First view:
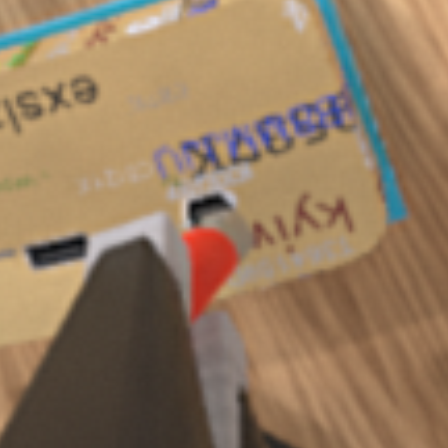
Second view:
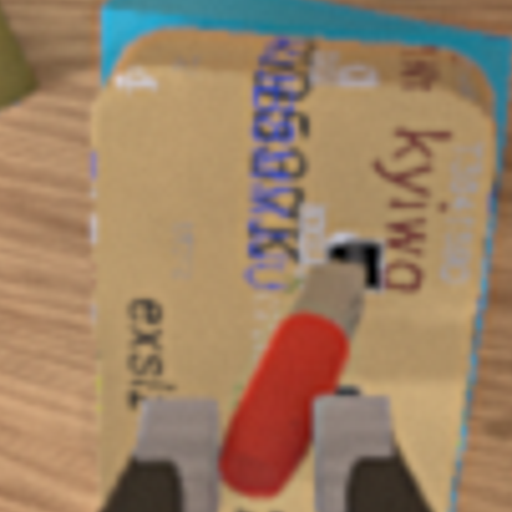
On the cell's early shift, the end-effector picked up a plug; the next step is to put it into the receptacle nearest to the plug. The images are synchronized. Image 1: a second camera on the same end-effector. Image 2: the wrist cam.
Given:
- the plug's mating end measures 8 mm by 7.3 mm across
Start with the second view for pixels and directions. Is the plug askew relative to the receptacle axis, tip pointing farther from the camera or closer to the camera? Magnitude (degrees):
closer, 9.6°
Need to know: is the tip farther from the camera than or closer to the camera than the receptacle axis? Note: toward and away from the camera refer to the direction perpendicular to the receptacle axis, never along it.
closer
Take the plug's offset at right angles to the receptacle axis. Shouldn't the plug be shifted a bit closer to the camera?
No
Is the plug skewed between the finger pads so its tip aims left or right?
right
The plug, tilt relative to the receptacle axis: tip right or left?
right
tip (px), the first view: (227, 230)
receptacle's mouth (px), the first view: (210, 213)
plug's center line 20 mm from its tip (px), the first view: (191, 272)
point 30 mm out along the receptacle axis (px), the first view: (194, 297)
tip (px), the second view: (339, 281)
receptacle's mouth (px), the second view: (353, 264)
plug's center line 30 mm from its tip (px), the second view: (269, 435)
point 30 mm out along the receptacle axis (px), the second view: (337, 388)
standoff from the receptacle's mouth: 12 mm
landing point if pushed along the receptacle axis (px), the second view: (346, 237)
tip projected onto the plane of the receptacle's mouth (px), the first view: (232, 200)
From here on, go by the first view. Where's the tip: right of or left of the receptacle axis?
right
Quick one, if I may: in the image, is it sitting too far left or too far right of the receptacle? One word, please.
right
